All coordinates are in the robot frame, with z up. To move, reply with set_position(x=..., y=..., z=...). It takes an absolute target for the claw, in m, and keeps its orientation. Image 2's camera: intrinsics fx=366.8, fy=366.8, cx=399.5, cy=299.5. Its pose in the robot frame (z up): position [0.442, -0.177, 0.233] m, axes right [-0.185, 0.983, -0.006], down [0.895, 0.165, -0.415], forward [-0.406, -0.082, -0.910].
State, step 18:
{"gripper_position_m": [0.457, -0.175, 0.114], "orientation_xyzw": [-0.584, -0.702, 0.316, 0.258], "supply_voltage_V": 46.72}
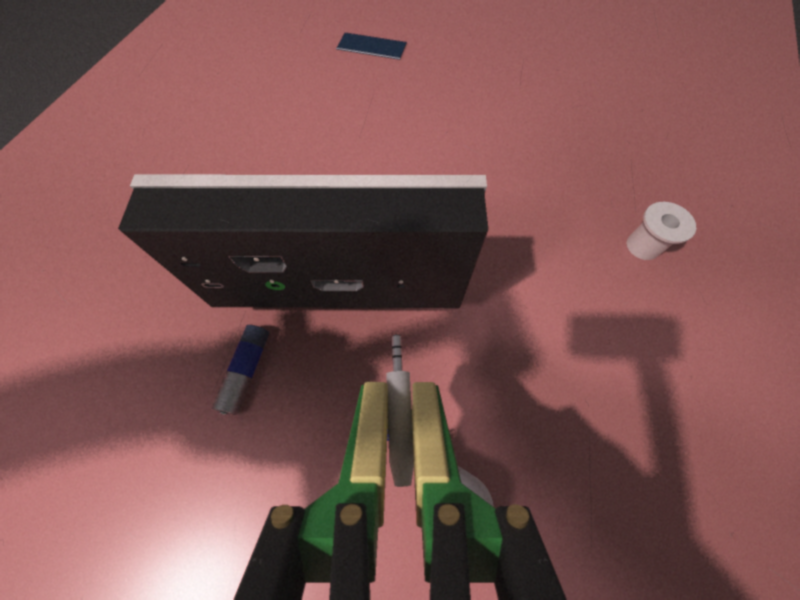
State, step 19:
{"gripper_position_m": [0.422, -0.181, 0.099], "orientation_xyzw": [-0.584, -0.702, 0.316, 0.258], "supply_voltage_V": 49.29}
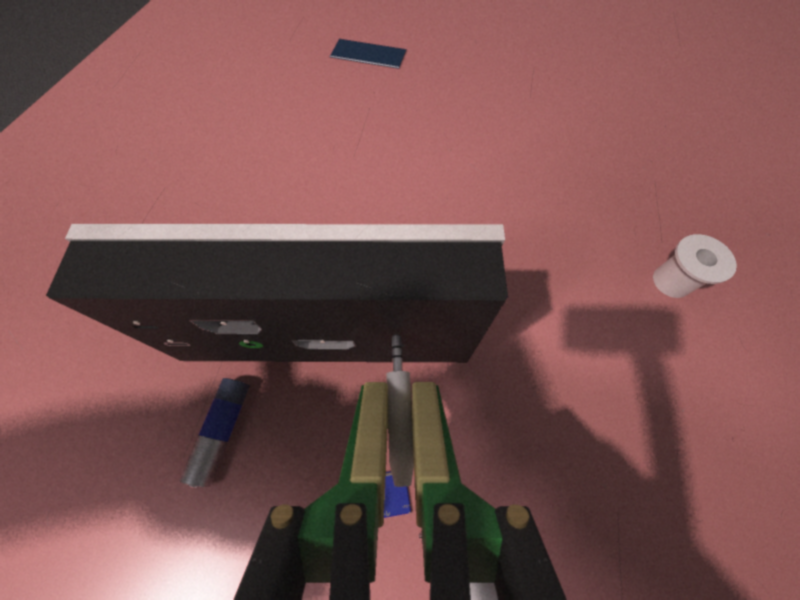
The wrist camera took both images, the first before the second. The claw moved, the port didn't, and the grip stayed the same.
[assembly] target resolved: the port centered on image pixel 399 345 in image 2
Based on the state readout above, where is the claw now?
[0.422, -0.181, 0.099]
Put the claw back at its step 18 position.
set_position(x=0.457, y=-0.175, z=0.114)
